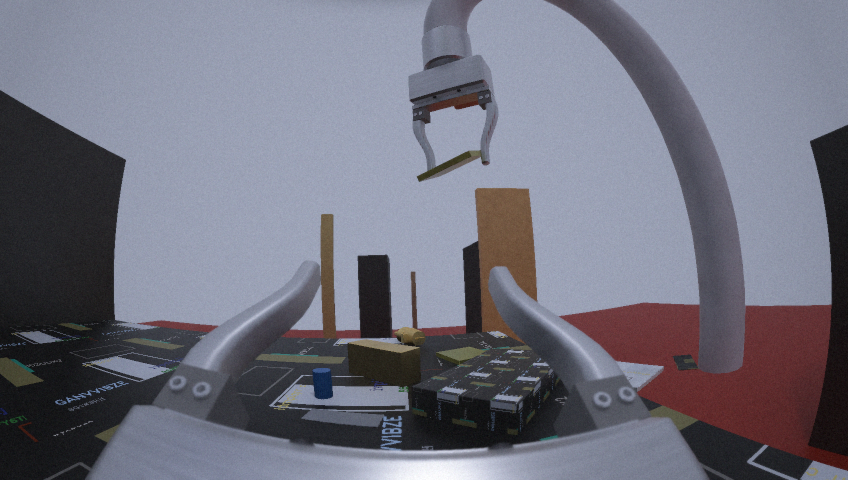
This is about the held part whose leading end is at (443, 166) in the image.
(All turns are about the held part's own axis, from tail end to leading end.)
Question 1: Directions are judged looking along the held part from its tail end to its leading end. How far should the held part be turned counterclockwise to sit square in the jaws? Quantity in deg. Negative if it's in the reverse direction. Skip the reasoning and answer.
15

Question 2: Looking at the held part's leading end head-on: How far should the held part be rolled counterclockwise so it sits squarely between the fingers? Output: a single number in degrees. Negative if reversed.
-15

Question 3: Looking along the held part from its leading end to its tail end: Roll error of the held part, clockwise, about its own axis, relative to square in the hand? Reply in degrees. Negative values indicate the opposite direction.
-15
